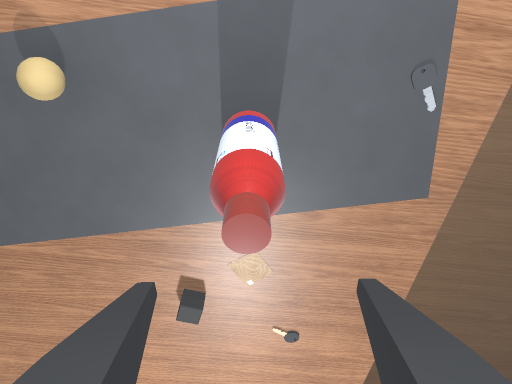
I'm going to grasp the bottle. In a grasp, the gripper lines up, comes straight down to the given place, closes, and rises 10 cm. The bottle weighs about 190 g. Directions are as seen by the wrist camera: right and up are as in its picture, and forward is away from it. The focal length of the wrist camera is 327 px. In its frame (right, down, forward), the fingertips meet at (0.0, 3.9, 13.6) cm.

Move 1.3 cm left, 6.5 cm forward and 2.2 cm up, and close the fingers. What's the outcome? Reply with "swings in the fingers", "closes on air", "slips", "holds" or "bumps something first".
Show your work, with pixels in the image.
Open fingertips: (167, 221) and (303, 219)
Their height above the table: 13.6 cm
Way in: clear.
The fingers overlap it by 2.0 cm from their tips.
Width at the pads: 2.8 cm
Once gripped, the pads press on it head-on.
Weight: about 190 g
Center of mass: (248, 165), 0.4 cm horizontally from the middle of where it's gripped
The pads can hold that.
Answer: holds

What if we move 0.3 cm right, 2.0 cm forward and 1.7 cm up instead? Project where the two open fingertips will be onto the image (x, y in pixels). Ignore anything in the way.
(174, 240) and (350, 237)

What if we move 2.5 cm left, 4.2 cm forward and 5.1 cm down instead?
(132, 359) and (286, 356)
